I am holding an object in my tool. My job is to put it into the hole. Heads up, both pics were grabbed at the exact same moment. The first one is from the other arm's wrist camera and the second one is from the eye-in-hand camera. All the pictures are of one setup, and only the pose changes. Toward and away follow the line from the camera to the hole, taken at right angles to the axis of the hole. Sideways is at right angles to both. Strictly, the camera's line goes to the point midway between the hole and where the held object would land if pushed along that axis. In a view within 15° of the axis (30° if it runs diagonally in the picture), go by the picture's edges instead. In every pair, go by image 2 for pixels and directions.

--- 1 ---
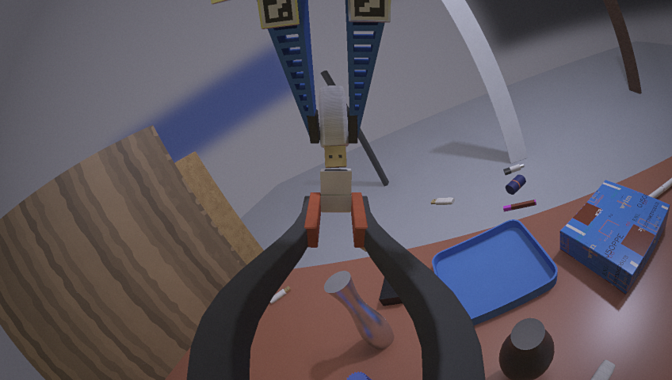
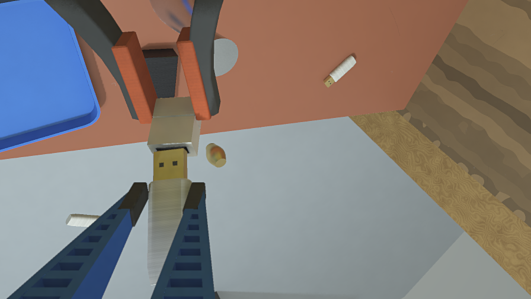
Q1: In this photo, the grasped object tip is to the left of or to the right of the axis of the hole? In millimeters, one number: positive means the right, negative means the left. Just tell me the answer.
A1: -1
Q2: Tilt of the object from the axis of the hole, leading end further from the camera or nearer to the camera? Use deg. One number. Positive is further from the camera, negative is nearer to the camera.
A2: -13
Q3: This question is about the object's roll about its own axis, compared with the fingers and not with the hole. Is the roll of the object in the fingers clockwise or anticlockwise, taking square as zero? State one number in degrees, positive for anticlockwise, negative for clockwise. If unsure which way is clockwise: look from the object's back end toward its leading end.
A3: 7
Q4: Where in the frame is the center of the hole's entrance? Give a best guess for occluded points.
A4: [172, 150]

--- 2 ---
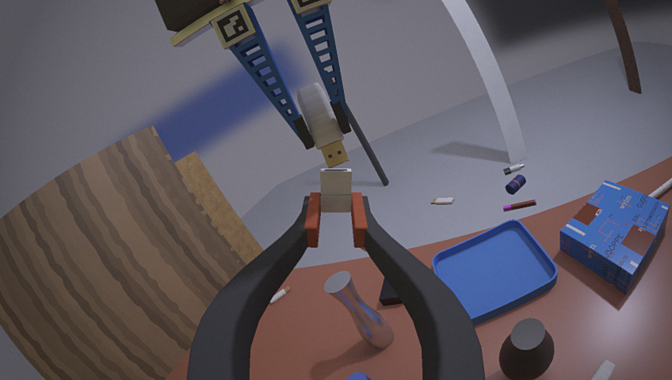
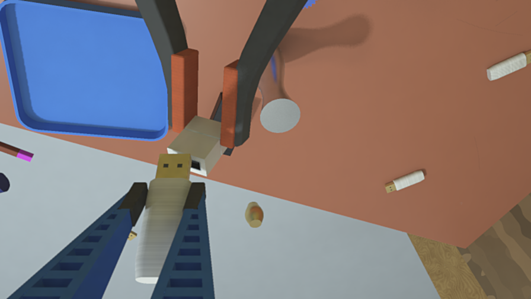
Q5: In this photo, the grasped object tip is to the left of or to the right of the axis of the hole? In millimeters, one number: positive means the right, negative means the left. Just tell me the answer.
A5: -5
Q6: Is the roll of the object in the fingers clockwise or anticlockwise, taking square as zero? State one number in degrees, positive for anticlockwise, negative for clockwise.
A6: 0
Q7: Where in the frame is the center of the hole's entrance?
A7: [186, 162]

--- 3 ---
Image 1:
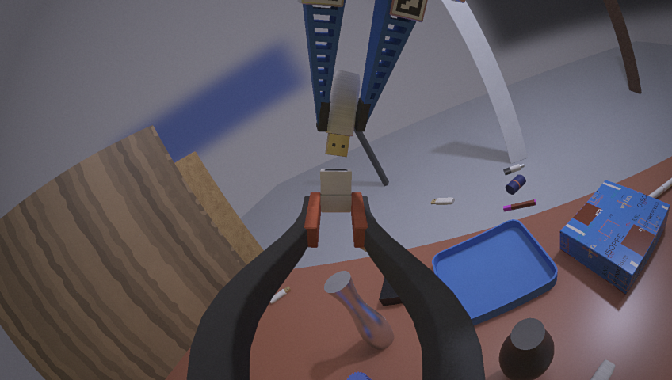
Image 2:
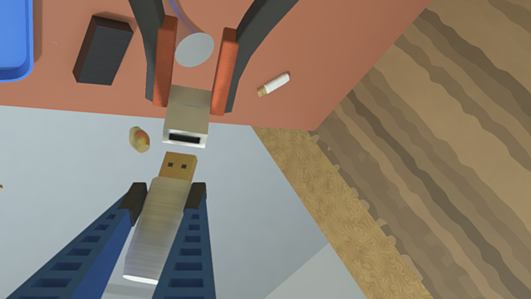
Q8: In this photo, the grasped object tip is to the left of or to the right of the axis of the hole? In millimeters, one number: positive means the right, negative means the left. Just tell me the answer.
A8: 0
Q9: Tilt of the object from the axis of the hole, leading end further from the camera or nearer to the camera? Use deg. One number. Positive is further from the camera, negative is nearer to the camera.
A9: -5
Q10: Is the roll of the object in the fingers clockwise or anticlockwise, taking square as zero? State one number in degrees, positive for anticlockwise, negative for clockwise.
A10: 0
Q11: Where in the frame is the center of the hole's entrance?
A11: [184, 138]

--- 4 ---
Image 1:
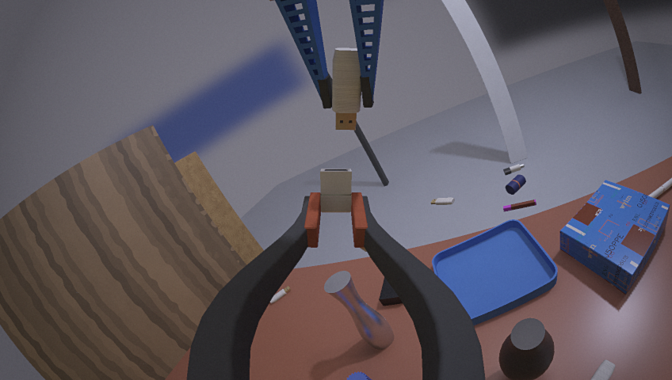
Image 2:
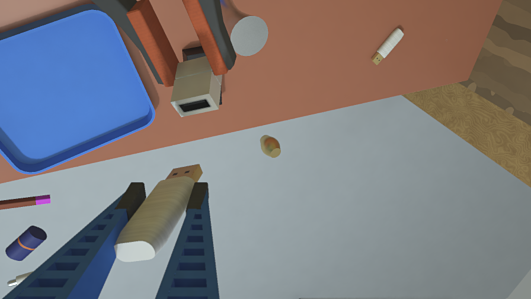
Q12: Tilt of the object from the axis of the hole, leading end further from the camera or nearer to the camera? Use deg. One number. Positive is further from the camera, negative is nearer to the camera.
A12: 25
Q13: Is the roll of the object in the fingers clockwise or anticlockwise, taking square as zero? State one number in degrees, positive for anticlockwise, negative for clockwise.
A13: 16
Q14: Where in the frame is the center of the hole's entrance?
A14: [194, 105]

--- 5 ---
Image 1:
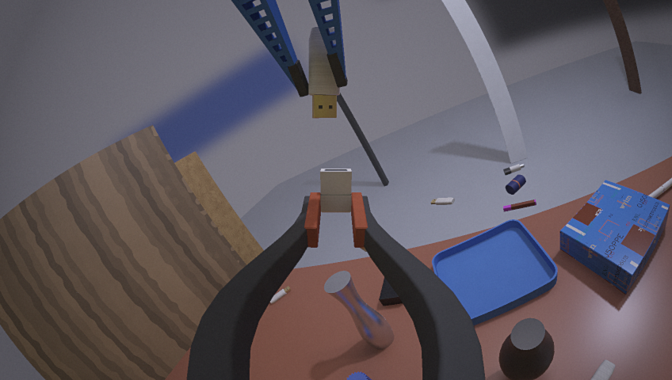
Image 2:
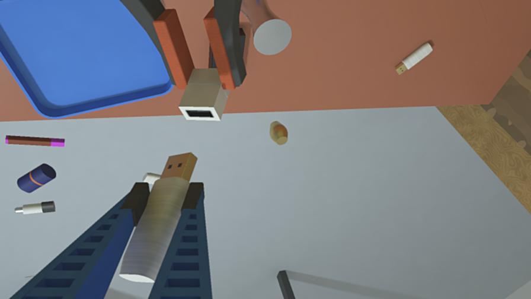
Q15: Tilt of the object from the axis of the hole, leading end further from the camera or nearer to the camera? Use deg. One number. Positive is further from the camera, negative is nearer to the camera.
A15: 2
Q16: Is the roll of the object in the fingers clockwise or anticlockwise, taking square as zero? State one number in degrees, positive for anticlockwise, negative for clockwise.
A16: 31
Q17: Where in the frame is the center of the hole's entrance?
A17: [199, 113]

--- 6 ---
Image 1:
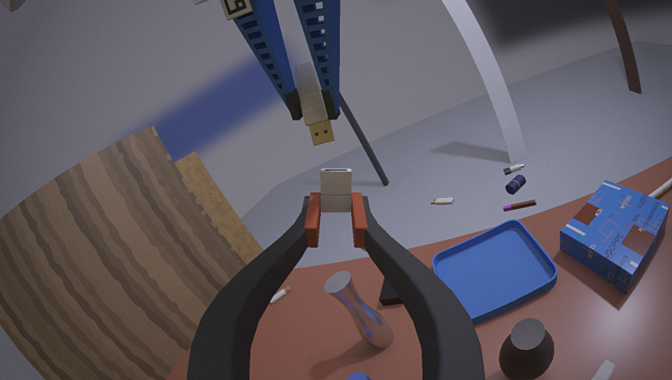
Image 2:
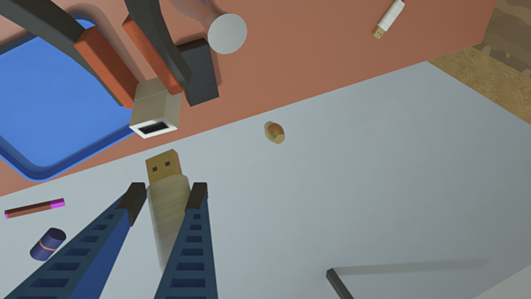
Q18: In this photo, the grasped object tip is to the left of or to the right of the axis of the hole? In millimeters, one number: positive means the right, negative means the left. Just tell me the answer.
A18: 5
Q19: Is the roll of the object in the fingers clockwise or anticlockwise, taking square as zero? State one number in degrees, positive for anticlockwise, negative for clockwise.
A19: 15
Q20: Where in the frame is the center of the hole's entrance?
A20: [153, 127]
